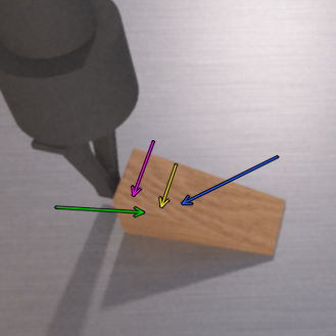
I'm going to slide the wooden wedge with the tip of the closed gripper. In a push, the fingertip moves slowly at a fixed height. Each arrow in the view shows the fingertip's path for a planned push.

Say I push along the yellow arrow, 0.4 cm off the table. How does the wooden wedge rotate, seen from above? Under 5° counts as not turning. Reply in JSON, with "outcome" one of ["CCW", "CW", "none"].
{"outcome": "CCW"}
